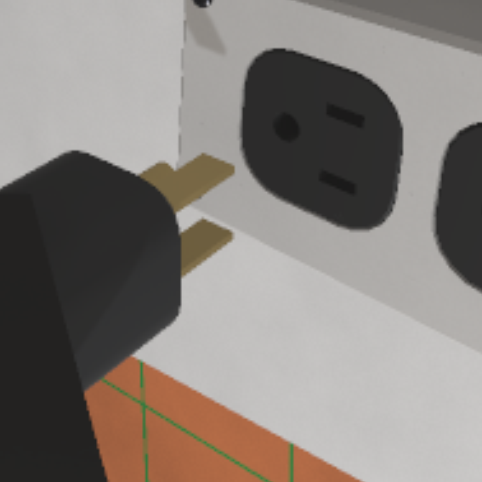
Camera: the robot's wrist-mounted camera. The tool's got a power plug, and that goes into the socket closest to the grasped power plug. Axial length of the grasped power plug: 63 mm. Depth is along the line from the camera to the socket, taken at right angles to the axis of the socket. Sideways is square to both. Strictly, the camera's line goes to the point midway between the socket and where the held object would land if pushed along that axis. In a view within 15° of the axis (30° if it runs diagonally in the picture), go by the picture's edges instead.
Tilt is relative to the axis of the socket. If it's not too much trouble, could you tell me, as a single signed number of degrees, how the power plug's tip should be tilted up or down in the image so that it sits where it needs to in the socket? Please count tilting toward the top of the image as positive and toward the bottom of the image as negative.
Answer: -3.7°

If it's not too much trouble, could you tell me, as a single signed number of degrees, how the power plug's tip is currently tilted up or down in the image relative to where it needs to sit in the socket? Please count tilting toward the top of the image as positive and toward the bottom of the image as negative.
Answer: +3.7°

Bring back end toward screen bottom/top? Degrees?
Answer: Toward screen top, 3.7°

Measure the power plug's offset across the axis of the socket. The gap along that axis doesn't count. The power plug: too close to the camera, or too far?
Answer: Too far

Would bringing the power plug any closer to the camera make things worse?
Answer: No

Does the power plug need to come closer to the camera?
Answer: Yes.
